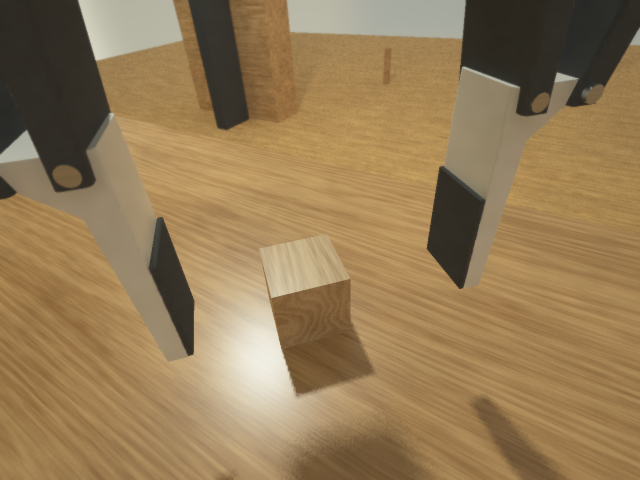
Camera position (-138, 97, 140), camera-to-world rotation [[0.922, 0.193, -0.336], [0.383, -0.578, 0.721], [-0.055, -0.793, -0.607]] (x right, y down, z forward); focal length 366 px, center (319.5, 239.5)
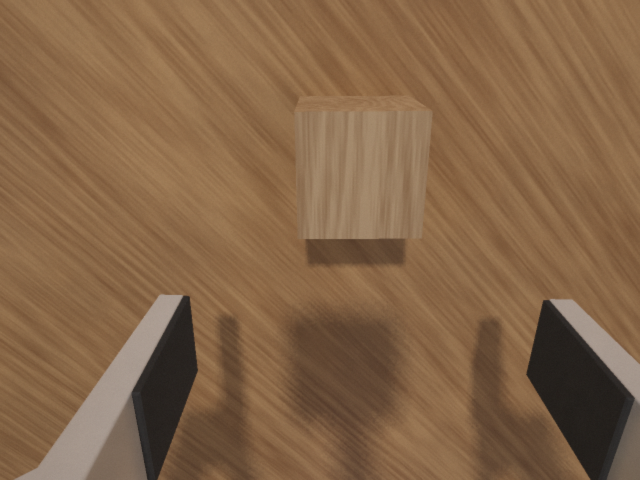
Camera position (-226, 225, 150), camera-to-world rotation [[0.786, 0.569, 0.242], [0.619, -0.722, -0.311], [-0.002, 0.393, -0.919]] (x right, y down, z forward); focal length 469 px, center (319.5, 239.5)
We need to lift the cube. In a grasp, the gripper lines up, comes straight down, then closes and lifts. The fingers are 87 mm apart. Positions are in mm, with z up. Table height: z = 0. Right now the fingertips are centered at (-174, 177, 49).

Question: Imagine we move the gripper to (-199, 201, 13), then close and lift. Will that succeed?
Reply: Yes.

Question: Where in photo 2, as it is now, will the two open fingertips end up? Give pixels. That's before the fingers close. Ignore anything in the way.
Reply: (198, 168) and (490, 171)

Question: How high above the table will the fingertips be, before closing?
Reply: 13 mm

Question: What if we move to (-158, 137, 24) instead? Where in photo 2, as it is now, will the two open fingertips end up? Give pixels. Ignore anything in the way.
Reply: (190, 395) and (446, 398)
